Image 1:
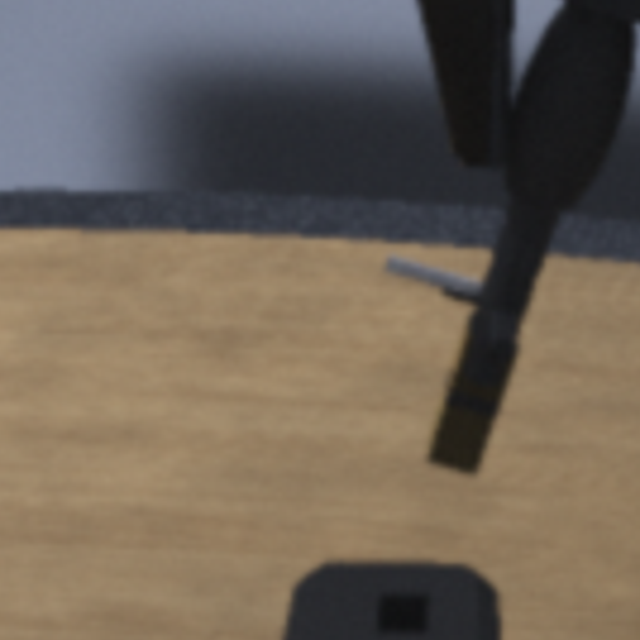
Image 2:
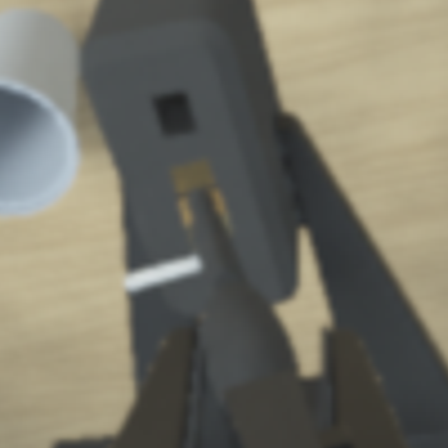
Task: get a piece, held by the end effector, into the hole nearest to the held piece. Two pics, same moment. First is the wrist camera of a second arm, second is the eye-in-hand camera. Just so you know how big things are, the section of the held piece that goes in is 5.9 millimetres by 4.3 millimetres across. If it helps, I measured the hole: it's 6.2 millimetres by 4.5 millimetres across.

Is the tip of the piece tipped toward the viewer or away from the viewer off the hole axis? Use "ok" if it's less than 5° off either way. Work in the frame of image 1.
ok
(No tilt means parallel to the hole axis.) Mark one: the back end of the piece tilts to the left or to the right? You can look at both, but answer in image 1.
right
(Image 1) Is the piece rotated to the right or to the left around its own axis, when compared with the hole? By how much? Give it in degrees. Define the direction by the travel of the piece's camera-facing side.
left, 2.4°
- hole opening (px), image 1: (403, 613)
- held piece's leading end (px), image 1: (451, 455)
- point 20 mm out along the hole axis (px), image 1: (406, 406)
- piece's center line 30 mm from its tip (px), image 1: (568, 108)
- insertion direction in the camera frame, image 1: [-0.02, 0.85, 0.53]
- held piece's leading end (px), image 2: (193, 184)
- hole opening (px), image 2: (174, 114)
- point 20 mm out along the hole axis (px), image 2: (157, 215)
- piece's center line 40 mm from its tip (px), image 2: (276, 434)
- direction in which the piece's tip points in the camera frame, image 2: [-0.25, -0.46, 0.85]
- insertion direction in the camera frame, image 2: [0.00, -0.54, 0.84]
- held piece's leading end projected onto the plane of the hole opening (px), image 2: (204, 108)
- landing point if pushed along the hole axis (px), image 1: (445, 613)
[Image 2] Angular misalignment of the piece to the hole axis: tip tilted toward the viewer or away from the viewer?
away
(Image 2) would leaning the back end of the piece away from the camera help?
yes
